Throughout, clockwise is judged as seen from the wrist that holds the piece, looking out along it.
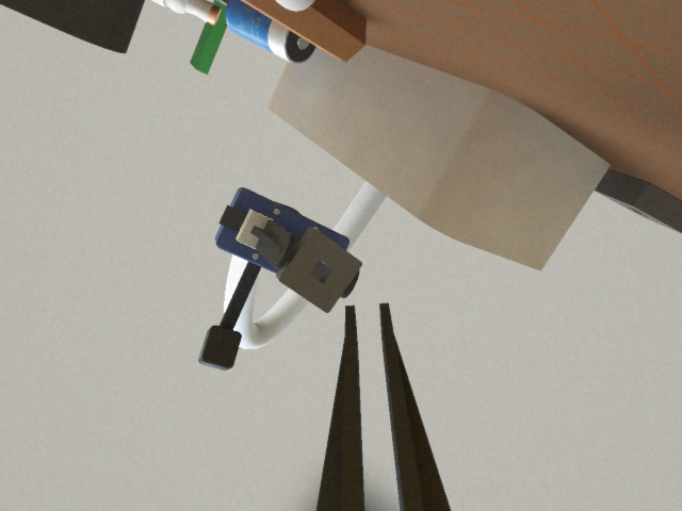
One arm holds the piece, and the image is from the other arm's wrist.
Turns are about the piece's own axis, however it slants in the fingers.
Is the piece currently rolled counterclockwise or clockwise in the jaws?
Counterclockwise
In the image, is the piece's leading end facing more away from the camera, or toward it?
Toward
